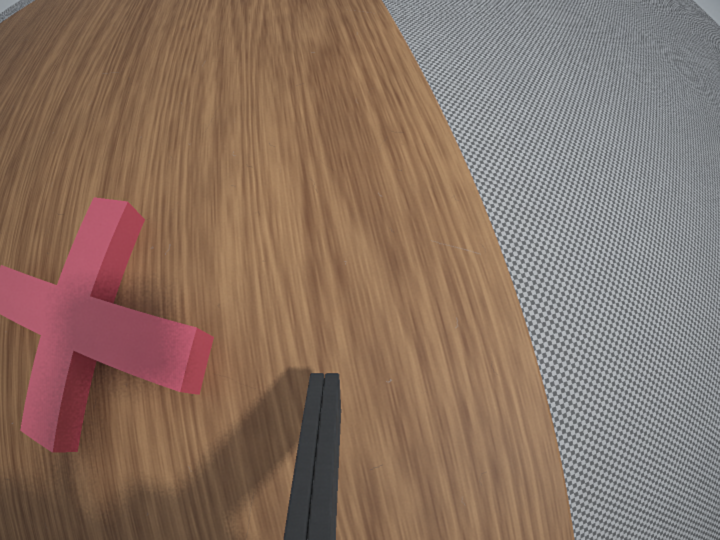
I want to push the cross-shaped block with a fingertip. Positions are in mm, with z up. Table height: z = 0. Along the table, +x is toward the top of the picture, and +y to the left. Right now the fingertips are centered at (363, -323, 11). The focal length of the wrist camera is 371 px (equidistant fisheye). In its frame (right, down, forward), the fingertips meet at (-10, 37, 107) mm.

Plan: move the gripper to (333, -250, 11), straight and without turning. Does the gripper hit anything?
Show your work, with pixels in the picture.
Path of the gripper's tip: (326, 391) to (116, 457)
Height above the table: 11 mm to 11 mm
Nothing is in the way.
Answer: No.
